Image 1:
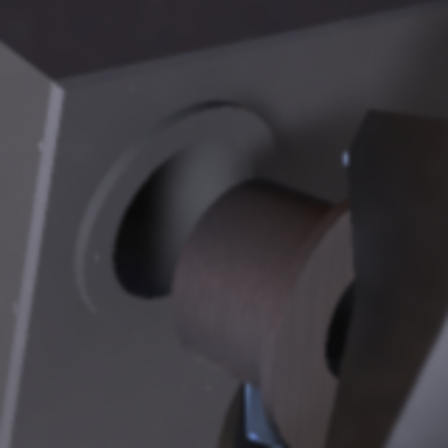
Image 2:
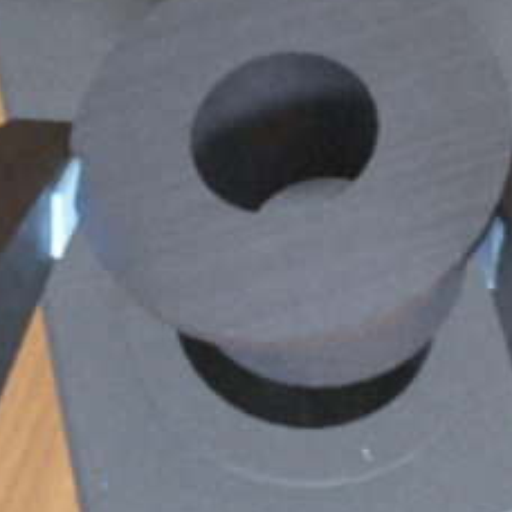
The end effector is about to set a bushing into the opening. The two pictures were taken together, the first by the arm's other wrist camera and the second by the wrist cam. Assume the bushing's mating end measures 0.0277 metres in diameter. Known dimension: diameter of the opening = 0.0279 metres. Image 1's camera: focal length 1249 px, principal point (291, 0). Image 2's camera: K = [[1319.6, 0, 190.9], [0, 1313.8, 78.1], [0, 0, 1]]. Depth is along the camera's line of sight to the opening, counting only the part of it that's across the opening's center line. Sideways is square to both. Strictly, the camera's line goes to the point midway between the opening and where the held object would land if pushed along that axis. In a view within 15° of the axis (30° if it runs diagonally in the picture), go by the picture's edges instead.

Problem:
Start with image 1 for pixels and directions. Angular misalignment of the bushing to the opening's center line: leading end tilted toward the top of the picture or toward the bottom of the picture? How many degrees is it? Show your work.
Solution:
Leading end at (238, 269)
20 mm back along its center line: (346, 317)
If it were straight, that would be at (335, 345)
The difference has a component of 29.6 px toward the top of the picture
At about 7.44 px/mm, that's 29.6 / 7.44 = 4.0 mm
Its rear end leans asin(4.0 / 20) = 12° that way, so its leading end points toward the bottom of the picture
Final answer: 12° down
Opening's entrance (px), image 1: (186, 219)
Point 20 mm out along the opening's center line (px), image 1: (275, 289)
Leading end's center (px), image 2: (322, 250)
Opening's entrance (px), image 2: (304, 299)
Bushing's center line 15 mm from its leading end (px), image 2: (297, 174)
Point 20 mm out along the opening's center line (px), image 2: (315, 213)
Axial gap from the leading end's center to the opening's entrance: 12.7 mm
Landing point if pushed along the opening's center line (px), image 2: (314, 301)
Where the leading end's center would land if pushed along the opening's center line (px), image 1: (182, 225)
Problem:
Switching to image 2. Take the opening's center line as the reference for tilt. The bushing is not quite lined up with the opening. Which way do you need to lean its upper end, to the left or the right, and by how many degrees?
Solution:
To the right, 12°
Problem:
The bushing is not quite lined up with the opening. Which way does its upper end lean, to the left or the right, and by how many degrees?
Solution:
To the left, 12°
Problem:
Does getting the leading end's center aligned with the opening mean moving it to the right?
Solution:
No
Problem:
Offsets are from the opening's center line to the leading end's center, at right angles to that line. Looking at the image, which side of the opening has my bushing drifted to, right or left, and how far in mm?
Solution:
Right, 1.1 mm
